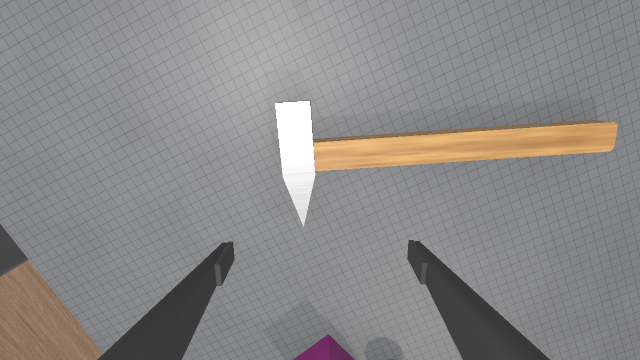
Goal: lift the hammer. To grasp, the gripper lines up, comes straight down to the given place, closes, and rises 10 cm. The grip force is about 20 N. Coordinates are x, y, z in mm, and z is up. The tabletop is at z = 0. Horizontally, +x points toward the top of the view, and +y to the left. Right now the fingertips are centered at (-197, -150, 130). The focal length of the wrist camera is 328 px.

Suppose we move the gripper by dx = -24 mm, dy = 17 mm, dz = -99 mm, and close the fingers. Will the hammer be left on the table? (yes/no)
yes

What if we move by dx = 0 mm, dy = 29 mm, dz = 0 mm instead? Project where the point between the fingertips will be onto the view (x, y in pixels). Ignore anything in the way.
(258, 249)

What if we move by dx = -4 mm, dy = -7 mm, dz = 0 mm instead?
(335, 257)

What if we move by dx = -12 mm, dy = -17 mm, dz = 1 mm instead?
(357, 272)

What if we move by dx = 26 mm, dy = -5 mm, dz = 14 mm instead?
(333, 207)
